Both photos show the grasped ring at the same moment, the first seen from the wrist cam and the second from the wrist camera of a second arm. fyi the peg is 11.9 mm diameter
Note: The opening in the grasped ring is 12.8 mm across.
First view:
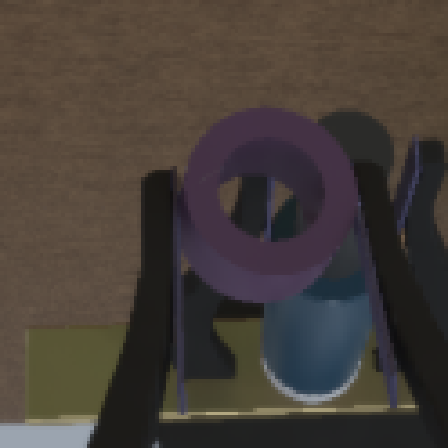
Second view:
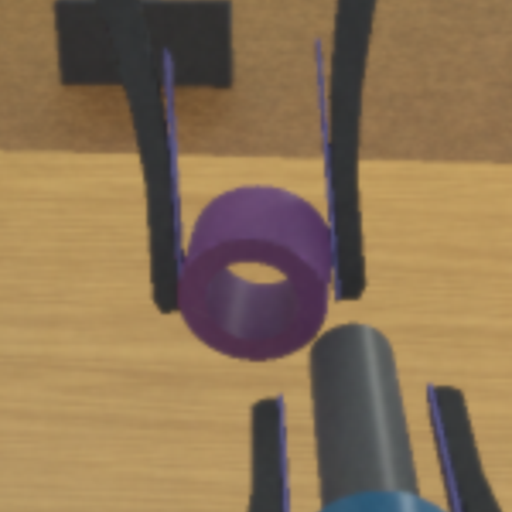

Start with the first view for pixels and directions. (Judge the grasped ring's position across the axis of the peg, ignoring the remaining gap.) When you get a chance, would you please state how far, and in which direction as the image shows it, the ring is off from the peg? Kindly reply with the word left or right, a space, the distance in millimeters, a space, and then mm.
left 10.8 mm
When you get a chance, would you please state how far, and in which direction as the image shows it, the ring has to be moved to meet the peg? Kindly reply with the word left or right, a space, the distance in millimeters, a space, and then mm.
right 10.8 mm
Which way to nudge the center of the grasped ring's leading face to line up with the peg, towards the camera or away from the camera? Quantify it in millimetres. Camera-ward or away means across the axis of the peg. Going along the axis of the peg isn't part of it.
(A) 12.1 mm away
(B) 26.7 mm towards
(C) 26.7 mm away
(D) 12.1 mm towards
A
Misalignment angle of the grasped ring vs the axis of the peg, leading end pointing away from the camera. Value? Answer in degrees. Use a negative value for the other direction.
1
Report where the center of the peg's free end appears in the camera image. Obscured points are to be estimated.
(349, 151)
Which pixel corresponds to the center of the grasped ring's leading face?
(255, 222)
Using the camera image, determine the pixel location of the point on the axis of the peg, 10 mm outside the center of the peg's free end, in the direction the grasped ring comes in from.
(354, 122)
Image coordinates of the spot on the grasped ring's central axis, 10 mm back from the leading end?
(266, 198)
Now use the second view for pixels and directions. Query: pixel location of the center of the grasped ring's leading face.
(251, 301)
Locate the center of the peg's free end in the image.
(351, 359)
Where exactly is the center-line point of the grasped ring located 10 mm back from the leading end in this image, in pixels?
(259, 261)
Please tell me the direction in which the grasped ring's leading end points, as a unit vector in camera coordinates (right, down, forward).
[-0.10, 0.49, -0.87]
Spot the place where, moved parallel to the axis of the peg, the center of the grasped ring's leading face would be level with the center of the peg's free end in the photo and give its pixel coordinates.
(251, 307)
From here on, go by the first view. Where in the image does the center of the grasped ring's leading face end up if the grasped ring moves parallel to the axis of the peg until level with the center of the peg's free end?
(255, 225)
